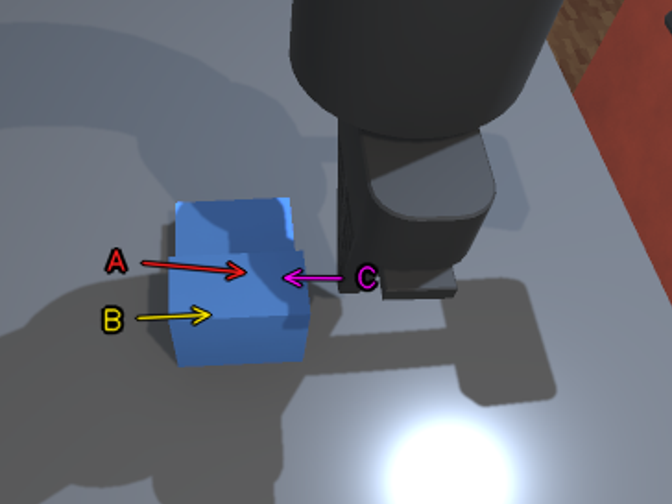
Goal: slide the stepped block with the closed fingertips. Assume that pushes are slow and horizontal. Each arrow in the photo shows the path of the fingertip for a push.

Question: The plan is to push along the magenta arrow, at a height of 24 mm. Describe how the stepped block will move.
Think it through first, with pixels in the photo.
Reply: The push goes from [341, 278] to [285, 277].
In the photo, it goes mostly left.
The center of mass is at [236, 286]. Projected to the push's height, it's at [236, 278].
The push's line passes through the center of mass.
Pushing left, through the center of mass, slides it with almost no turn.
Answer: It slides along with almost no turn.
